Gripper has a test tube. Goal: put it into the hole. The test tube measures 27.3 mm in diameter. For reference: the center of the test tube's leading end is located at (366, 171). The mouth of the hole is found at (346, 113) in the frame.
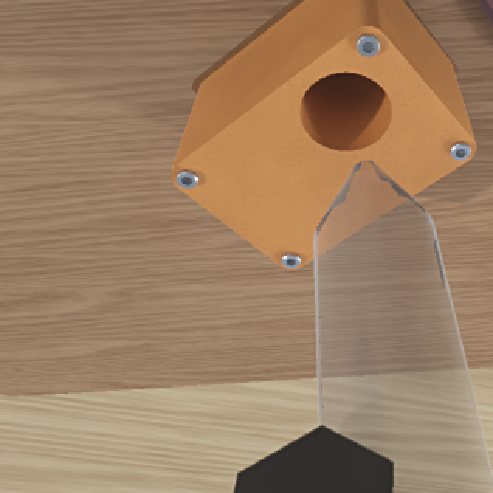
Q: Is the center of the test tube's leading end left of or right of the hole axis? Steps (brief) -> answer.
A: Leading end at (366, 171), hole at (346, 113)
Gap along the axis ≈ 38.5 mm
Pushed straight in, it lands at (361, 94)
Its miss has a component of 16.3 px right
Scale that way ≈ 3.34 px/mm
Offset = 16.3 / 3.34 = 4.9 mm
Answer: Right

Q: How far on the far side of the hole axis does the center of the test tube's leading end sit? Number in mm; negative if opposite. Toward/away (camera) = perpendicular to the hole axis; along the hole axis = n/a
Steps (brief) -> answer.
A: Leading end at (366, 171), hole at (346, 113)
Gap along the axis ≈ 38.5 mm
Pushed straight in, it lands at (361, 94)
Its miss has a component of 18.7 px closer to the camera
Scale that way ≈ 2.88 px/mm
Offset = 18.7 / 2.88 = 6.5 mm
Answer: -6.5

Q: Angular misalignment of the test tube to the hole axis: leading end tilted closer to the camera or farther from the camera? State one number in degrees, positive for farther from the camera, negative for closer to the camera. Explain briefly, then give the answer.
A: If it were straight, the test tube would be seen about 36° from end-on
It's seen about 39° from end-on
Its rear end leans 39 - 36 = 3° farther from the camera, so its leading end points closer to the camera
Answer: -3

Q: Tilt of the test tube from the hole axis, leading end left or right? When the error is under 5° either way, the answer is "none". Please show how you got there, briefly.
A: Leading end at (366, 171)
50 mm back along its center line: (387, 332)
If it were straight, that would be at (375, 326)
The difference has a component of 12.1 px right
At about 5.21 px/mm, that's 12.1 / 5.21 = 2.3 mm
Its rear end leans asin(2.3 / 50) = 3° that way, so its leading end points left
Answer: none

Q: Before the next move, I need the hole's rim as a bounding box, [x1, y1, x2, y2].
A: [299, 72, 392, 151]

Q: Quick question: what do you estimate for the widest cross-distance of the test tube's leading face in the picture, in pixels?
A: 27 px

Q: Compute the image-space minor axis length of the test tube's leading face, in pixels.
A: 21 px

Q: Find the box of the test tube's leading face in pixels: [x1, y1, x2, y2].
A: [352, 160, 379, 181]
